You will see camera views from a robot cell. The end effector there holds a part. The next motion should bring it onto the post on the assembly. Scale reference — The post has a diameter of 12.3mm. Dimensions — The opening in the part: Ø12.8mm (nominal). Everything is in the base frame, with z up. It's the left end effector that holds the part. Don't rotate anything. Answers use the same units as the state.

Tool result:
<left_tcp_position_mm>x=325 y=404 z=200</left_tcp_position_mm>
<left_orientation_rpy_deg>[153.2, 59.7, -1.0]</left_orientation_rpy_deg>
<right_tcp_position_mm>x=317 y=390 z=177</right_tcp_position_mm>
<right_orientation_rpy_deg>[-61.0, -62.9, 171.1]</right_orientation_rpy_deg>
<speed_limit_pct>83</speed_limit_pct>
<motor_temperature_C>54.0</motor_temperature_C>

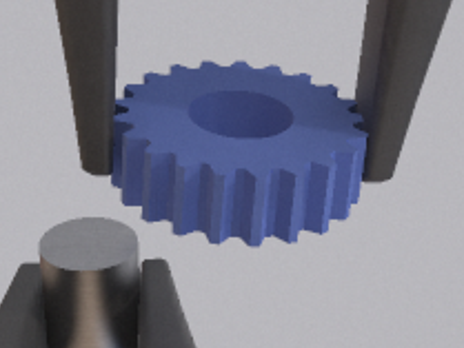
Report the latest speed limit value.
83%
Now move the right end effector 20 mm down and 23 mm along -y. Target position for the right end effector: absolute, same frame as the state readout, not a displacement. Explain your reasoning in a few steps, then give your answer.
Now at x=317 y=390 z=177
Move by x=0 y=-23 z=-20
x: 317 + 0 = 317
y: 390 - 23 = 367
z: 177 - 20 = 157
Answer: x=317 y=367 z=157
